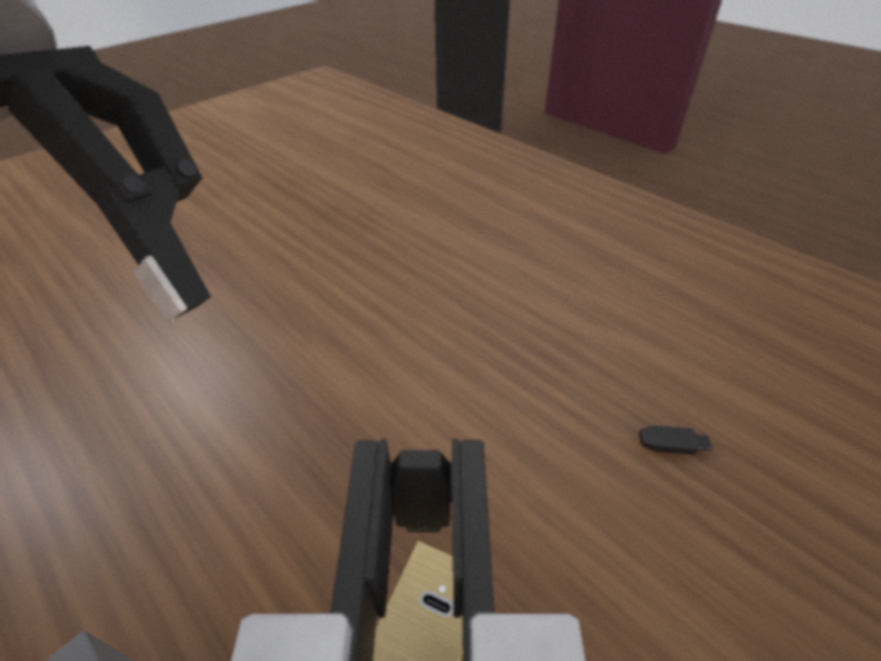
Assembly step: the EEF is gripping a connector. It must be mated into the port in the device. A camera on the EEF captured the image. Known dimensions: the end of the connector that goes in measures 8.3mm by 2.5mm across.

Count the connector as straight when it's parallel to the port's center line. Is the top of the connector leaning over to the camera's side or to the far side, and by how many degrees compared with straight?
To the camera's side, 2 degrees.
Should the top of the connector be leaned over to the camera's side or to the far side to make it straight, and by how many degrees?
To the far side, 2 degrees.
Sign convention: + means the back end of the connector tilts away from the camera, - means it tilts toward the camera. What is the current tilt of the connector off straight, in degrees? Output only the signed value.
-2
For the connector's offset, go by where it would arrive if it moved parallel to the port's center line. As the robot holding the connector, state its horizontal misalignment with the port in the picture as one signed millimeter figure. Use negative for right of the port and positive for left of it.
+1.8 mm
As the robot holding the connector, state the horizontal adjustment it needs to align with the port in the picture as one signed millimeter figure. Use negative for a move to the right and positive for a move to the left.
-1.8 mm
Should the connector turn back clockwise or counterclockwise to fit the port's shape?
clockwise
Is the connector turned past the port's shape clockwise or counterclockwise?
counterclockwise
